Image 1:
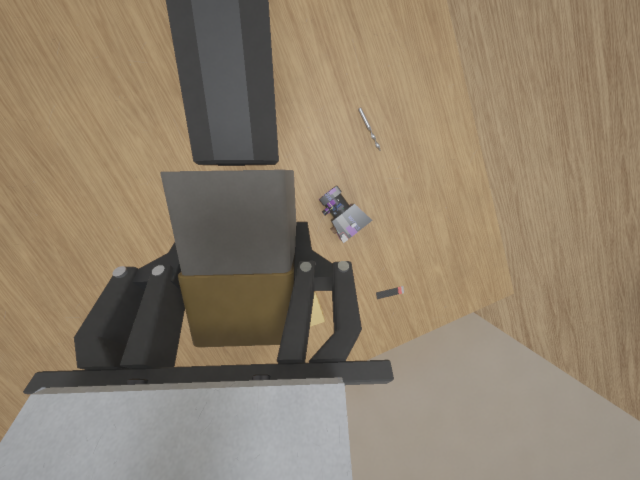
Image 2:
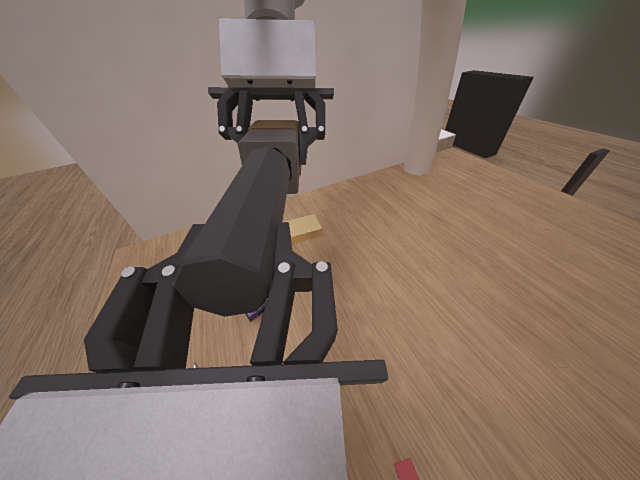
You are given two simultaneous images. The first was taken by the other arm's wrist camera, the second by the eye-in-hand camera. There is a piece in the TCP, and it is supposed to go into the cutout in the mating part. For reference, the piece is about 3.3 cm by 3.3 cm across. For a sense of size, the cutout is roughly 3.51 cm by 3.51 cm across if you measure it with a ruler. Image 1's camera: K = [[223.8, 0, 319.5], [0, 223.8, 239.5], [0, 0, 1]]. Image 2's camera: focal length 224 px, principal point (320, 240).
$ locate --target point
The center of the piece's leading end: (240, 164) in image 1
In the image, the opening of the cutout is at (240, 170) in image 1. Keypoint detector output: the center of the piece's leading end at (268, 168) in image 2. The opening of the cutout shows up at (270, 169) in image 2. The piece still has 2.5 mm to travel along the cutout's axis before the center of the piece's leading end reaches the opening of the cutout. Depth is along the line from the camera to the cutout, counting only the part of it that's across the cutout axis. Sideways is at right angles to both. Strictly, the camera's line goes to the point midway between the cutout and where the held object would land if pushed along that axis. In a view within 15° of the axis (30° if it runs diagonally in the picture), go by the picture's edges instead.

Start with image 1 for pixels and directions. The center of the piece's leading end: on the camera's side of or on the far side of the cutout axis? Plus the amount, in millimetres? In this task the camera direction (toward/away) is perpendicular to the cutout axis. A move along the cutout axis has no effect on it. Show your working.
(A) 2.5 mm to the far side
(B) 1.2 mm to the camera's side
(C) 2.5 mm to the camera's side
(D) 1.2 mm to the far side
Image 1: leading end at (240, 164), cutout at (240, 170)
Image 2: leading end at (268, 168), cutout at (270, 169)
Let g be the gap along the axis, d the offset away from image 1's camera, and s the offset to the right in image 1
s ≈ 0.3 mm
In image 1 it looks 2.5 mm out along the axis: 1.0 g - 0.01 d = 2.5
In image 2 it looks -0.6 mm out along the axis: 0.38 g + 0.68 d + 0.62 s = -0.6
Solving: g = 2.5 mm, d = -2.5 mm
Final answer: C
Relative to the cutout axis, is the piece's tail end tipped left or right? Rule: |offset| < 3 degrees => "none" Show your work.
Leading end at (240, 164)
50 mm back along its center line: (223, 21)
If it were straight, that would be at (223, 21)
The difference has a component of 0.0 px left
At about 2.96 px/mm, that's 0.0 / 2.96 = 0.0 mm
Its tail end leans asin(0.0 / 50) = 0° that way
Final answer: none
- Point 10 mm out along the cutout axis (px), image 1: (237, 146)
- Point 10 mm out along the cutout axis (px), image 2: (268, 174)
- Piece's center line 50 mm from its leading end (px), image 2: (257, 196)
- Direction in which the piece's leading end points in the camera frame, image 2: [-0.05, -0.62, 0.79]
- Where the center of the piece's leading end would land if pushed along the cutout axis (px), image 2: (268, 167)
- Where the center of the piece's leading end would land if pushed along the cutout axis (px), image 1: (240, 170)
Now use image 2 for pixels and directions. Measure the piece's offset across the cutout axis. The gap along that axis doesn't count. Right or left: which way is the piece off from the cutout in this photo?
It's off to the left.
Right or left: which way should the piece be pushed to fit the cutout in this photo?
It should be pushed to the right.
